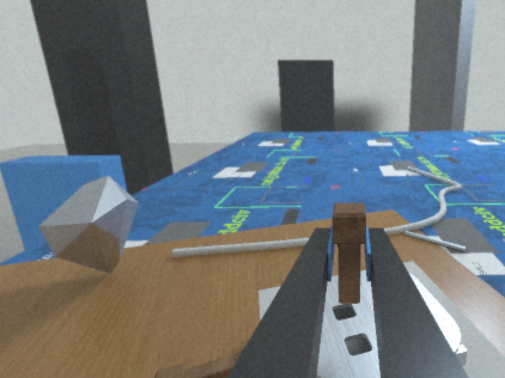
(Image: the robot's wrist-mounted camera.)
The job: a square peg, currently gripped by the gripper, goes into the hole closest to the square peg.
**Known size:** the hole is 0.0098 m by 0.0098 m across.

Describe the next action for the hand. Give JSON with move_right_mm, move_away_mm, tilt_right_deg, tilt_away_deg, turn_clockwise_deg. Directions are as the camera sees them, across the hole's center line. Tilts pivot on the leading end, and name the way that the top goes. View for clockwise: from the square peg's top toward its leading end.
{"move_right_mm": 3.6, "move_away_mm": -4.5, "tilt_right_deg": 0, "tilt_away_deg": 0, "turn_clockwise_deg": -18}

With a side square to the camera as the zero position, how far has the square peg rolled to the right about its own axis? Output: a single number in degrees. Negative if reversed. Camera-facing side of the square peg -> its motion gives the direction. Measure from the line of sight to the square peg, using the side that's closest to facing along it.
0

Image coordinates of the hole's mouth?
[358, 343]

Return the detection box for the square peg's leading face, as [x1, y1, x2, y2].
[338, 289, 360, 303]

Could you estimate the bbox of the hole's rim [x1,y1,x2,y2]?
[343, 332, 374, 356]

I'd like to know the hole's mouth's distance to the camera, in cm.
14.3 cm

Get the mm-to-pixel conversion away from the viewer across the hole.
2.0

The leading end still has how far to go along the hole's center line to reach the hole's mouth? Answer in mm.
18.9 mm

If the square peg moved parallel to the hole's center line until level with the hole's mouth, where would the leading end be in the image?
[349, 335]
